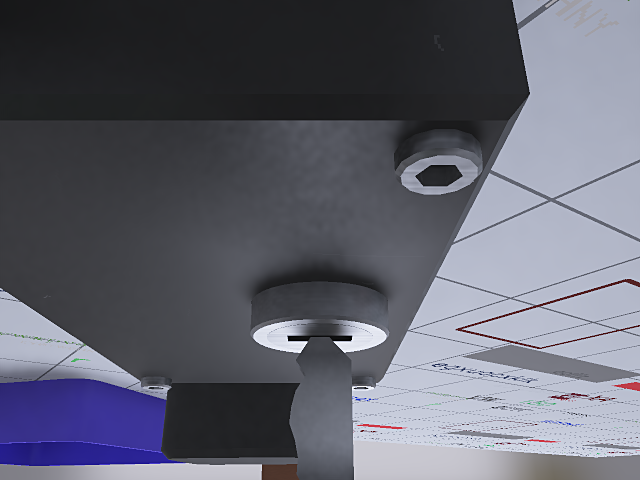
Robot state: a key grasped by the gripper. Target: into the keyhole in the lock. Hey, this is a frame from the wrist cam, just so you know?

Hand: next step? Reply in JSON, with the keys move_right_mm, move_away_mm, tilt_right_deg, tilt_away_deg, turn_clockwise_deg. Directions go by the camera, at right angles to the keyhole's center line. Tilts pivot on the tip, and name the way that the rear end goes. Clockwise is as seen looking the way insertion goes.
{"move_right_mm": 0.0, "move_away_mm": -0.2, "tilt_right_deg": 0, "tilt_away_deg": 0, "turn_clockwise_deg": 0}
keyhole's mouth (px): (319, 338)
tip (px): (319, 339)
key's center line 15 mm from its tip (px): (319, 460)
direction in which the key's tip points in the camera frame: [0.00, -0.91, 0.41]
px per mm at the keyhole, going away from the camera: 1.9

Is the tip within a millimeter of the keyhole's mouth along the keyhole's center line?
yes
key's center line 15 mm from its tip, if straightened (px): (319, 460)
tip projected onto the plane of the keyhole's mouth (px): (319, 338)
